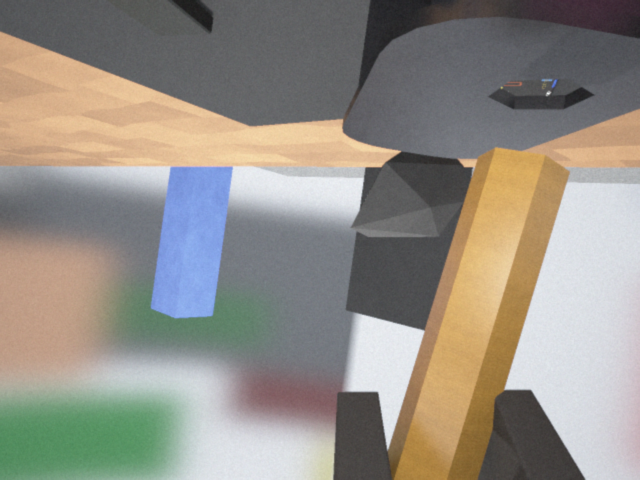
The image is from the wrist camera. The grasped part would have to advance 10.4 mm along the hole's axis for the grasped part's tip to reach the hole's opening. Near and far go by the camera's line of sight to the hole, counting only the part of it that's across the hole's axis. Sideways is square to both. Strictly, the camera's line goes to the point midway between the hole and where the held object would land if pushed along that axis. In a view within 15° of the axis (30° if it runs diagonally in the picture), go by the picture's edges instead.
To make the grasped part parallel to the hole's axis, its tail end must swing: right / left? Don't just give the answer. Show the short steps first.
Tip at (522, 163)
30 mm back along its center line: (457, 375)
If it were straight, that would be at (491, 382)
The difference has a component of 34.1 px left
At about 7.96 px/mm, that's 34.1 / 7.96 = 4.3 mm
Its tail end leans asin(4.3 / 30) = 8° that way, so its tip points right
So: Right

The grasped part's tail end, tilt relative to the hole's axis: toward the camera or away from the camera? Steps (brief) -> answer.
If it were straight, the grasped part would be seen about 78° from end-on
It's seen about 73° from end-on
Its tail end leans 78 - 73 = 5° toward the camera, so its tip points away from the camera
So: Toward

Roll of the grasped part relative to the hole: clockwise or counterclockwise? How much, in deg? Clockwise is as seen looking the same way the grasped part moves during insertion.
Counterclockwise, 3 degrees

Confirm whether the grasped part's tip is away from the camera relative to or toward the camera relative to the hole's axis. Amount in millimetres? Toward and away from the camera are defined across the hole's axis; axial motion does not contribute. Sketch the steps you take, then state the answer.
Tip at (522, 163), hole at (538, 95)
Gap along the axis ≈ 10.4 mm
Pushed straight in, it lands at (532, 88)
Its miss has a component of 7.6 px toward the camera
Scale that way ≈ 2.61 px/mm
Offset = 7.6 / 2.61 = 2.9 mm
So: Toward, 2.9 mm

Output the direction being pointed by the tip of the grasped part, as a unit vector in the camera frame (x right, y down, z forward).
[0.30, -0.95, 0.03]
